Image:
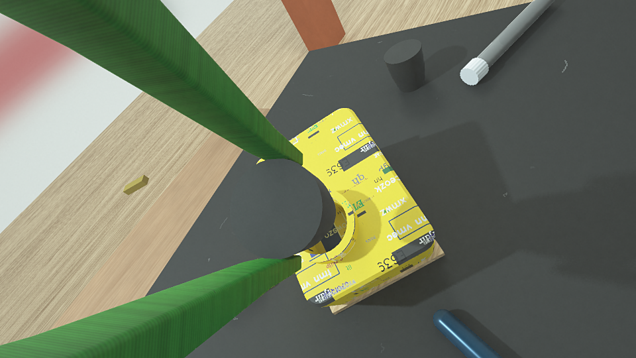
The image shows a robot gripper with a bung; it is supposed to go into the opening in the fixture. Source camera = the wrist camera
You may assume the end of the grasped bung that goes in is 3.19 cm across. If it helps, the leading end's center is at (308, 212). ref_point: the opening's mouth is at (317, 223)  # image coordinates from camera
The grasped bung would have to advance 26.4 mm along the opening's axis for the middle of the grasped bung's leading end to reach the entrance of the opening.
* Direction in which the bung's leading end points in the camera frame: [0.28, 0.13, 0.95]
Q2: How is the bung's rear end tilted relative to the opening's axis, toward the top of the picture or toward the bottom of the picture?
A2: Down
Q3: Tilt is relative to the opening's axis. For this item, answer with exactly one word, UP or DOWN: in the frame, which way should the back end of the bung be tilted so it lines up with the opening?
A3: UP
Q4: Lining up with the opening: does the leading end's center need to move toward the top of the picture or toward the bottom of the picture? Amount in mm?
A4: Up, 0.8 mm
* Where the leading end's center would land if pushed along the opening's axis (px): (326, 224)
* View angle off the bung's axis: 19 degrees
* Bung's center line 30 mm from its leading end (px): (281, 208)
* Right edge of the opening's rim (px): (347, 221)
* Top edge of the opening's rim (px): (317, 195)
